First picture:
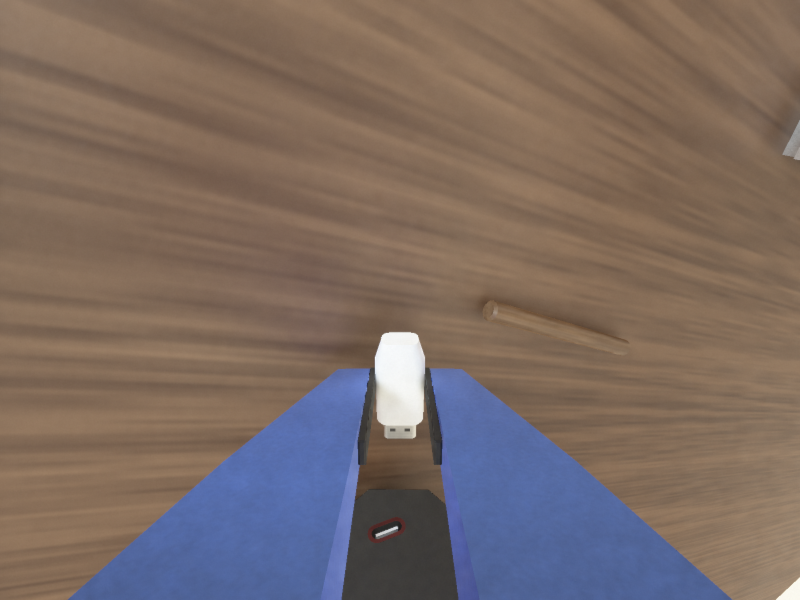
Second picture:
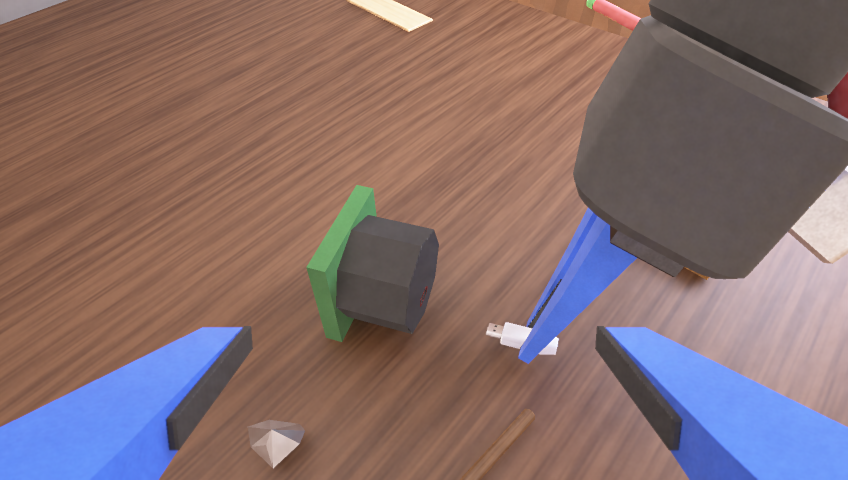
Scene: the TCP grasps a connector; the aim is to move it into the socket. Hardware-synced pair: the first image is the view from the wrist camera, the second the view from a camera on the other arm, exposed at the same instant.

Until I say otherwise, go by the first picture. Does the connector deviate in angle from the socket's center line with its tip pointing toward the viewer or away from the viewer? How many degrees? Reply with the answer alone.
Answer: 0 degrees
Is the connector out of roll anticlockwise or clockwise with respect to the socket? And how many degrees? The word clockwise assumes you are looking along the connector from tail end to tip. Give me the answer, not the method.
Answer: Clockwise, 22 degrees
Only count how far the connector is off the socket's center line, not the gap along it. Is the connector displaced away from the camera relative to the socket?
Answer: Yes
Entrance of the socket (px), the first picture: (386, 529)
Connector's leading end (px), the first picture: (399, 435)
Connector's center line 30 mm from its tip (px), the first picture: (399, 342)
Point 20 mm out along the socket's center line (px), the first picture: (385, 485)
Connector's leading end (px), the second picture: (487, 328)
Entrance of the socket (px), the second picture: (423, 296)
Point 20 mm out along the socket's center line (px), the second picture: (465, 306)
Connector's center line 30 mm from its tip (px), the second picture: (554, 346)
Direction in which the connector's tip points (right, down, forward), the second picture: [-0.95, -0.21, 0.23]
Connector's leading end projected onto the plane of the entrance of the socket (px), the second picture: (419, 311)
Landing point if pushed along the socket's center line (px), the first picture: (400, 509)
